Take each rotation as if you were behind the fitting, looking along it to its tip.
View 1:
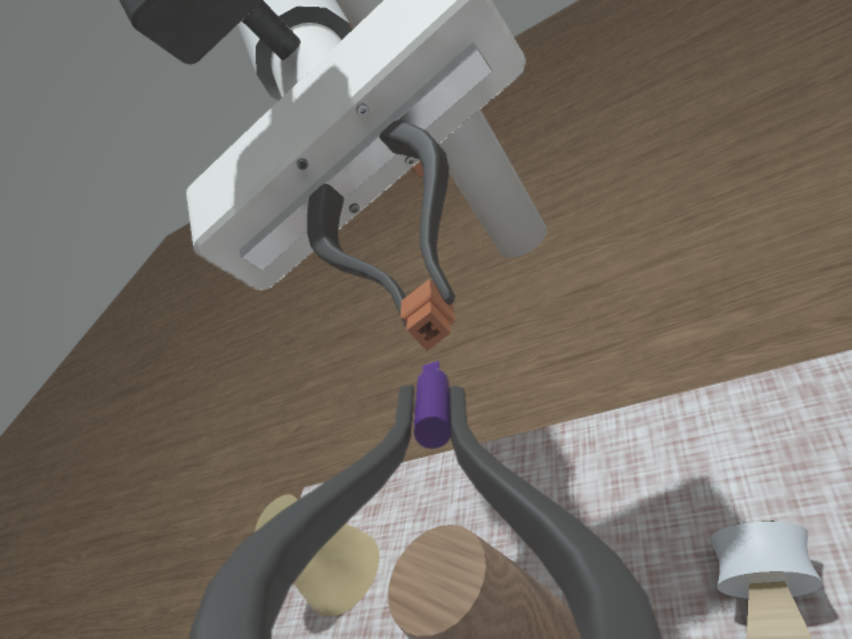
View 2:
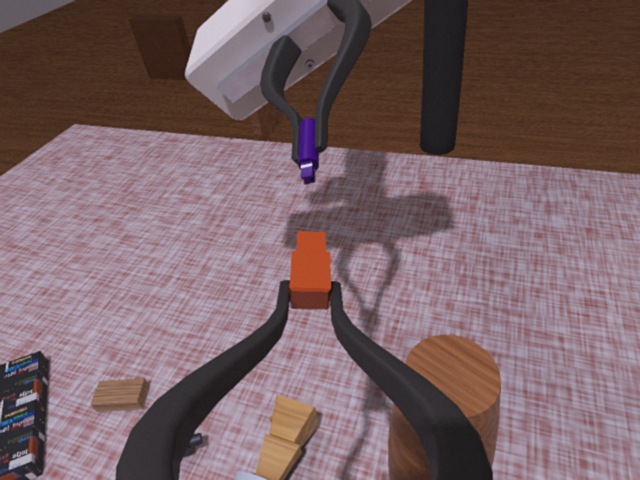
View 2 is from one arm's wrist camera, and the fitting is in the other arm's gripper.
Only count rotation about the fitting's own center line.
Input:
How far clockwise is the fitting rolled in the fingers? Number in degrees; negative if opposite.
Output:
-21
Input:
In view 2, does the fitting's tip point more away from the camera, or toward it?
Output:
toward
